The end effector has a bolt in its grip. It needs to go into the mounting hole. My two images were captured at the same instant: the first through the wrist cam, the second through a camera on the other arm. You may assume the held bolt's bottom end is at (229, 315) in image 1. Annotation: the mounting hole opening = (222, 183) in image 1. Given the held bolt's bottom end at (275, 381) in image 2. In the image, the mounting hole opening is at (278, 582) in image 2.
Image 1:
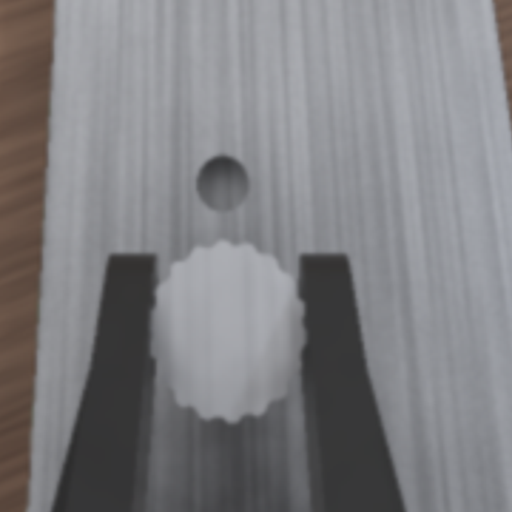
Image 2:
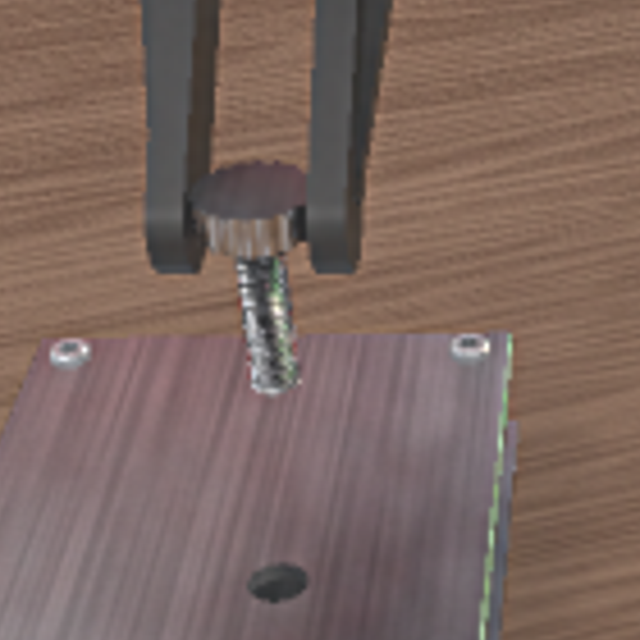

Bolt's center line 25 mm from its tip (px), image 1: (227, 327)
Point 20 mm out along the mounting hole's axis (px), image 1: (220, 170)
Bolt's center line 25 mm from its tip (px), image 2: (252, 196)
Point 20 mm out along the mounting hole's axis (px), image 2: (260, 442)
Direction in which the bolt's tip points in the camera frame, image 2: [0.07, 0.84, 0.53]
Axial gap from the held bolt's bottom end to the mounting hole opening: 18 mm
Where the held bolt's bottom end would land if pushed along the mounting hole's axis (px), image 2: (290, 503)
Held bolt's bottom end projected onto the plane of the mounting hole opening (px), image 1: (229, 309)
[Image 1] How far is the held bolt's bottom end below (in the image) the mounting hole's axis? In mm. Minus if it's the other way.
15
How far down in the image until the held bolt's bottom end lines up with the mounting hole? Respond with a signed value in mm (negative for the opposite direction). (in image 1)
-15
